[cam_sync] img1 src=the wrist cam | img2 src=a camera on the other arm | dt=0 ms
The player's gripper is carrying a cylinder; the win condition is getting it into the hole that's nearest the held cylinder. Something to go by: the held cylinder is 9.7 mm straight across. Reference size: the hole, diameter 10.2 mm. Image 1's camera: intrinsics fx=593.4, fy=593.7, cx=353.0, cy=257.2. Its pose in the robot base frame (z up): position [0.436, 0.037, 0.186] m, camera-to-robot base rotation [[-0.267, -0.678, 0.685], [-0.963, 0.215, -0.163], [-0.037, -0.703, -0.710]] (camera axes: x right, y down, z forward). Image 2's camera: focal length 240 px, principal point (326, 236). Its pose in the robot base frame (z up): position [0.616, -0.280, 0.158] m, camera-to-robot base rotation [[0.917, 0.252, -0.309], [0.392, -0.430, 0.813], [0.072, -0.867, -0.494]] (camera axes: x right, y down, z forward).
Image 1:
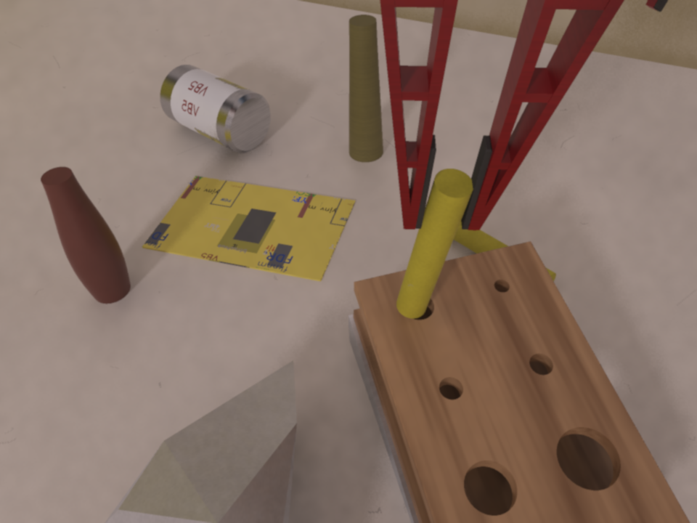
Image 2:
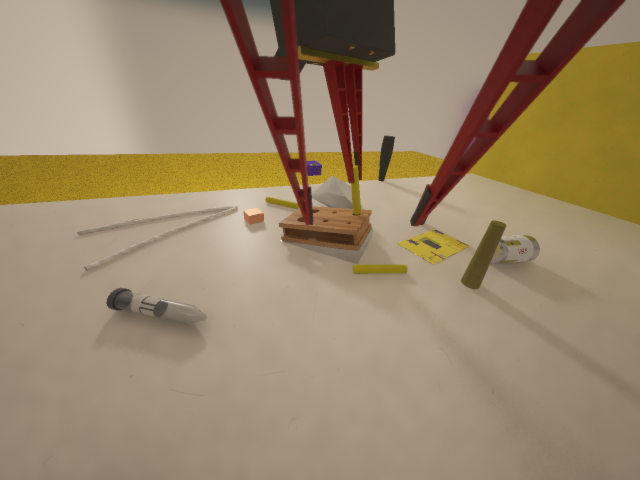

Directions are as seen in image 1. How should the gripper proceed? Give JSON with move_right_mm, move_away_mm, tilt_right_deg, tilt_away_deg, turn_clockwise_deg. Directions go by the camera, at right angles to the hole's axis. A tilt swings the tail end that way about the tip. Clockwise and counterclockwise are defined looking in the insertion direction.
{"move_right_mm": 2.3, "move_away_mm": 0.5, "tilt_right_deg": -5, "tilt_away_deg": -1, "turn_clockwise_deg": 0}
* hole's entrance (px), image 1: (418, 306)
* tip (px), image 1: (411, 305)
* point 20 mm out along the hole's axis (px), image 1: (425, 271)
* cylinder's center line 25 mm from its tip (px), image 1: (426, 260)
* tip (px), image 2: (357, 212)
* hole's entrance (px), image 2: (356, 214)
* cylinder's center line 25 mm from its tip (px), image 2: (355, 193)
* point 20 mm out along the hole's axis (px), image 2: (355, 198)
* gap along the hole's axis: 0.6 mm
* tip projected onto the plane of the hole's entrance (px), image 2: (357, 213)
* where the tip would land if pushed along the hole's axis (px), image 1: (411, 306)

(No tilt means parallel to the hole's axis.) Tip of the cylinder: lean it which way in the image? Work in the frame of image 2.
Left

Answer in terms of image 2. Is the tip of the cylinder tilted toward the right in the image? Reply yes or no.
yes

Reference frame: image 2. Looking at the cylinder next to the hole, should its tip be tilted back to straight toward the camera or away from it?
Its tip should be tilted back toward the camera.
